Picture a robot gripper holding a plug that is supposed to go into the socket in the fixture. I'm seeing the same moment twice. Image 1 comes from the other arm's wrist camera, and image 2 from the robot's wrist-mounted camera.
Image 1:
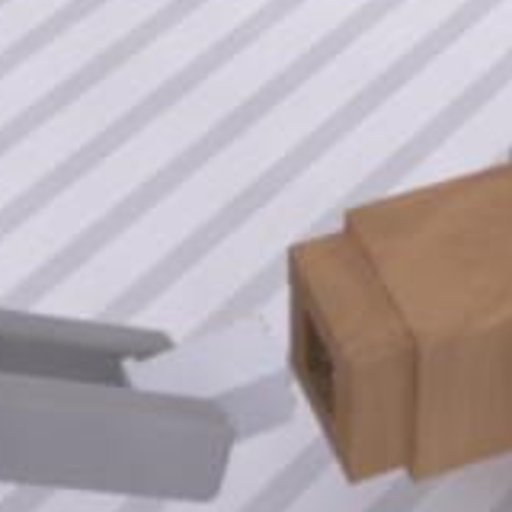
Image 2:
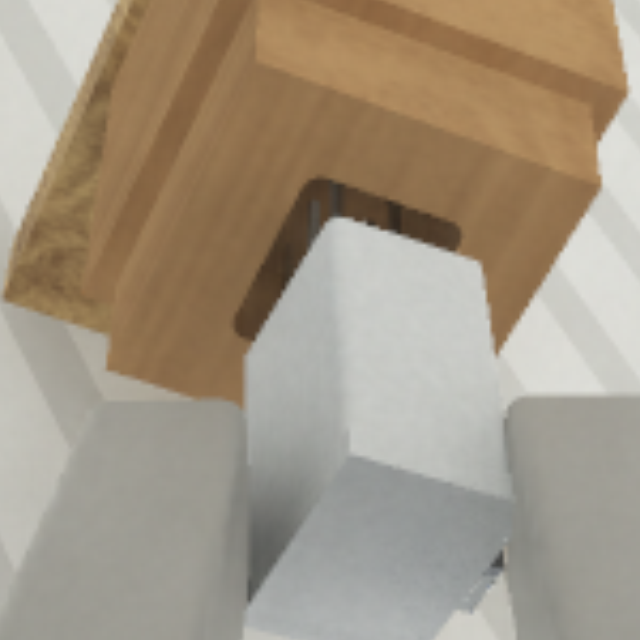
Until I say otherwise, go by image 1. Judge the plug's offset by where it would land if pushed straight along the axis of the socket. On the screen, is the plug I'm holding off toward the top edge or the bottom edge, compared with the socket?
top

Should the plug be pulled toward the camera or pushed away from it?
pushed

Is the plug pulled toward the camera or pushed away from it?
pulled

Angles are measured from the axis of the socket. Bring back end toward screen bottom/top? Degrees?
Toward screen top, 5°

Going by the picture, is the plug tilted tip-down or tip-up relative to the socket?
tip-up
